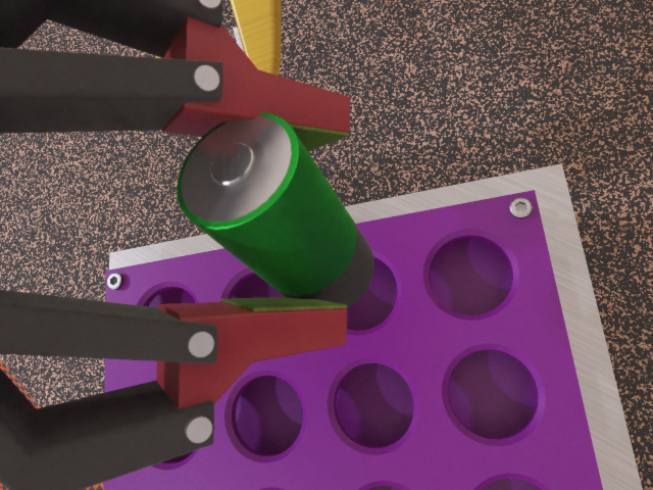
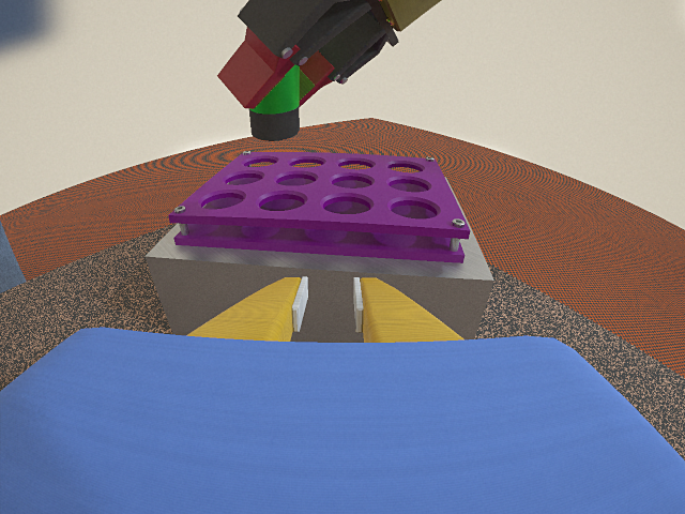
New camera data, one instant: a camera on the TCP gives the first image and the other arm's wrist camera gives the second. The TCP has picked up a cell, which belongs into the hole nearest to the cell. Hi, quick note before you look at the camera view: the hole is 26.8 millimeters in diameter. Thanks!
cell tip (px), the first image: (328, 269)
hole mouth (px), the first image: (357, 290)
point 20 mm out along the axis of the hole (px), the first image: (343, 281)
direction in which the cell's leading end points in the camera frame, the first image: [0.36, 0.43, 0.83]
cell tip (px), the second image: (275, 130)
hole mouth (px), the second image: (281, 200)
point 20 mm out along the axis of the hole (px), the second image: (279, 167)
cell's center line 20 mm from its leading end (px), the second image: (273, 96)
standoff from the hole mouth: 40.7 mm
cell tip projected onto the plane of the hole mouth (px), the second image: (279, 199)
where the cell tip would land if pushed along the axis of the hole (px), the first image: (361, 291)
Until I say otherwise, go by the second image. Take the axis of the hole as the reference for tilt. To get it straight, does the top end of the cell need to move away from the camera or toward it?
Away
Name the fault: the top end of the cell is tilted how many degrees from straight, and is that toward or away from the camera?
14 degrees toward the camera
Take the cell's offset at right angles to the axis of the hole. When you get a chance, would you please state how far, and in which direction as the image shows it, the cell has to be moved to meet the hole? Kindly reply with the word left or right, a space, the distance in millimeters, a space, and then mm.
right 1.0 mm
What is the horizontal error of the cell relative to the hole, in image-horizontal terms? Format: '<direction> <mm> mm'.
left 1.0 mm
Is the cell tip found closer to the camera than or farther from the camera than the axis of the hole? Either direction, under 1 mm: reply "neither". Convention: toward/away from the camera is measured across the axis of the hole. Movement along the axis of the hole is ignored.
neither
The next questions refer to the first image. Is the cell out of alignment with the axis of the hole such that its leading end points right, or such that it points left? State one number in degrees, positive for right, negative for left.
5
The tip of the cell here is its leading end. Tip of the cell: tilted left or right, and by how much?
Right by 5°
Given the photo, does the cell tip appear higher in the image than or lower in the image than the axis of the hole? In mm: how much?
lower, 0.1 mm
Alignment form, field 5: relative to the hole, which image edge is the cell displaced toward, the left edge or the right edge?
Right edge
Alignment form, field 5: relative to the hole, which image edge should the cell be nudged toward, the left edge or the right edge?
Left edge
